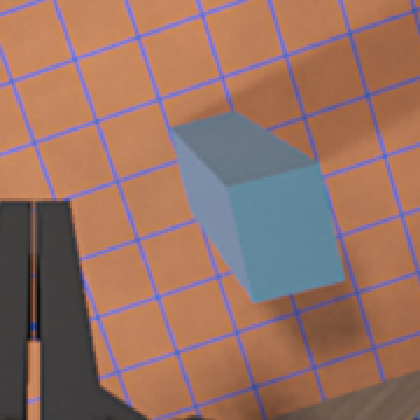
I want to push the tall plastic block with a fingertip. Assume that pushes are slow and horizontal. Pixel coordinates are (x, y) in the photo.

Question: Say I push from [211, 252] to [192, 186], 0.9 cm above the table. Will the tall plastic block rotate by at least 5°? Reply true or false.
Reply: true
